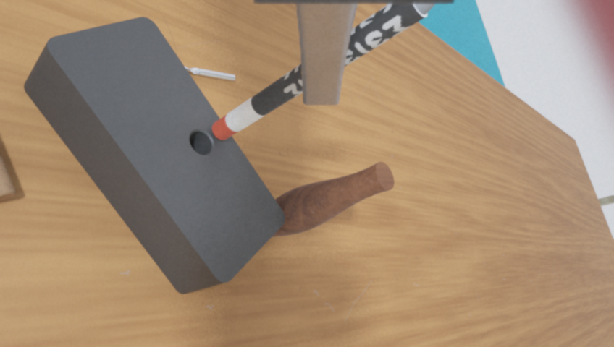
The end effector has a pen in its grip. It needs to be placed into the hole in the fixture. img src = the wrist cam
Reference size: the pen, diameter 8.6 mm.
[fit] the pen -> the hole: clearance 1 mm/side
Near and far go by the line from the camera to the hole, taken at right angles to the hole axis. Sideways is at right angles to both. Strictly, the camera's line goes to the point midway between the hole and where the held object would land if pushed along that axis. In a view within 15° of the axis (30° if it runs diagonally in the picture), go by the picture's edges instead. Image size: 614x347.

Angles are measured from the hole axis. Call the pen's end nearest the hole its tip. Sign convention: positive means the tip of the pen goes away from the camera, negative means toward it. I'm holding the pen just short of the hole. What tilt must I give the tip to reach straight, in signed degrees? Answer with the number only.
-3
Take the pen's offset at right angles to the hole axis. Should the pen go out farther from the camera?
No
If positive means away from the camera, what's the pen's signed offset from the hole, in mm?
+10.3 mm
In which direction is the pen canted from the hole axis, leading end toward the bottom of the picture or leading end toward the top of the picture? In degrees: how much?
up, 1°
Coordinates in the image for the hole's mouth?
(201, 142)
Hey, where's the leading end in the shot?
(219, 131)
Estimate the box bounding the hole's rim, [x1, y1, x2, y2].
[190, 130, 212, 153]
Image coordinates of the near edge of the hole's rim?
(193, 147)
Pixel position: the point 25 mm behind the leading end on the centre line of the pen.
(254, 109)
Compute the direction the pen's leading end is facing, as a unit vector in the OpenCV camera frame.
[-0.69, 0.29, 0.67]
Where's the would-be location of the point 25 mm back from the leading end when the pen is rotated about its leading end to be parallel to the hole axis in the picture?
(254, 106)
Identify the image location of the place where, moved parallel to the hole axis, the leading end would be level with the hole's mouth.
(217, 132)
